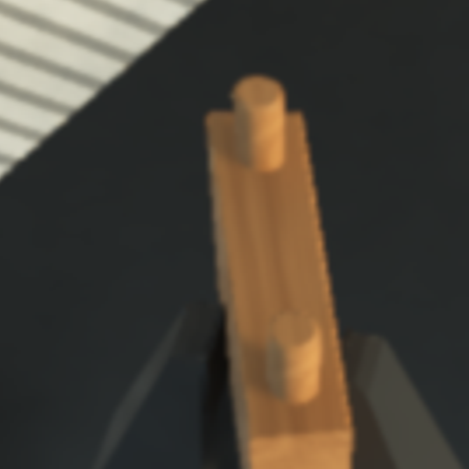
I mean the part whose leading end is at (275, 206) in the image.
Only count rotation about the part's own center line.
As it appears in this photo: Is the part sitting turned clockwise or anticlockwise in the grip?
anticlockwise
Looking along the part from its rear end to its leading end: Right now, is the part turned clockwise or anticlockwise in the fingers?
clockwise
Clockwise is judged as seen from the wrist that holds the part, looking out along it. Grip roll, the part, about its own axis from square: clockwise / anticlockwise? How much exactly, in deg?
clockwise, 20°
